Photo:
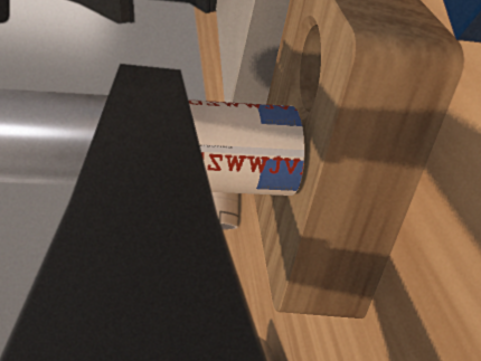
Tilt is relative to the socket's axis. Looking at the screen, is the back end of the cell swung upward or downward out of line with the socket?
downward

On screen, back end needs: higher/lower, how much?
Higher, 2°

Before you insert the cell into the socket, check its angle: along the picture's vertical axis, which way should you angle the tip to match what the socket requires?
Down

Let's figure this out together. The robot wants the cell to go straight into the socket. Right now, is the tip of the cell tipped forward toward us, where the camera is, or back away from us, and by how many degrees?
Back away from us, 2 degrees.

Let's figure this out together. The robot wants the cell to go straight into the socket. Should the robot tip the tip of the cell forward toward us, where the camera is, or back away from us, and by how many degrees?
Forward toward us, 2 degrees.

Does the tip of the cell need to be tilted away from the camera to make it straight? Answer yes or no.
no

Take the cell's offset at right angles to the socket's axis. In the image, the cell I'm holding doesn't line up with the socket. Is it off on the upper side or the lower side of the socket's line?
lower
